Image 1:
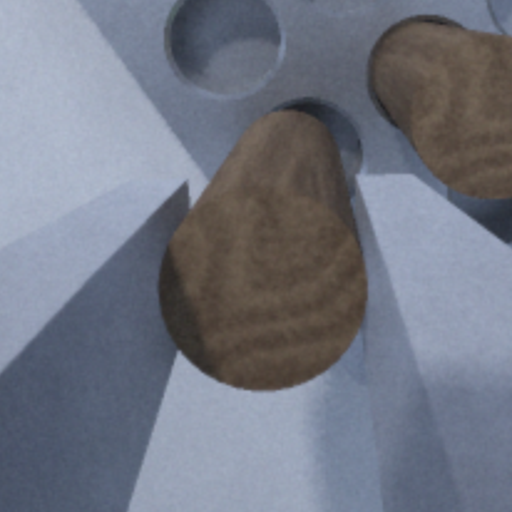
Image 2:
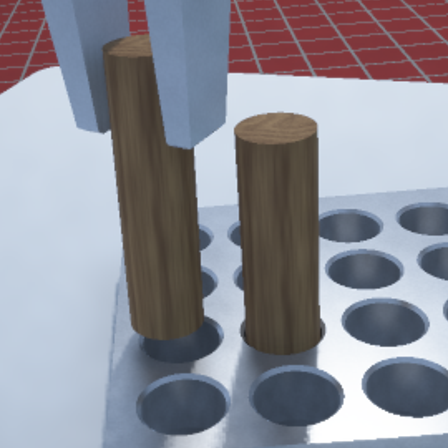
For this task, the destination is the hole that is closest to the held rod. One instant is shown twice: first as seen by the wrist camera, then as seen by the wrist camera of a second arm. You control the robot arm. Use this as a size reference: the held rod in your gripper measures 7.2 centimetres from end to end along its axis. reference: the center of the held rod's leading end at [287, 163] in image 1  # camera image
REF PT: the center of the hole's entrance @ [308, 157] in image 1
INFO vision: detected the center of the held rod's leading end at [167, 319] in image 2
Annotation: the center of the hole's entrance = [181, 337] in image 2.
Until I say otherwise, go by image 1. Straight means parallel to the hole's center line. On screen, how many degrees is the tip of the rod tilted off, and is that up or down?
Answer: 2°, down
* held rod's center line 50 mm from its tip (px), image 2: [152, 138]
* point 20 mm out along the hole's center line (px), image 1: [307, 180]
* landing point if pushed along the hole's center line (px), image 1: [288, 158]
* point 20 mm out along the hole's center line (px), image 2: [174, 271]
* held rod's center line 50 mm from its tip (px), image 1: [274, 230]
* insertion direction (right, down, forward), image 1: [-0.01, -0.09, 1.00]
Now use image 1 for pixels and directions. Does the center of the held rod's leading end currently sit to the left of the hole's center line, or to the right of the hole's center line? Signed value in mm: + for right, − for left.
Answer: -3.7
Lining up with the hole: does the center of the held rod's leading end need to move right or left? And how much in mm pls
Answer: right, 3.7 mm
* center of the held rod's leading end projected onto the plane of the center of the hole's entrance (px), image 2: [169, 333]
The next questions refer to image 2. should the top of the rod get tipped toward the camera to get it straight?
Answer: yes
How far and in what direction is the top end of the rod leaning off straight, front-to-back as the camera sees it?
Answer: 2° away from the camera
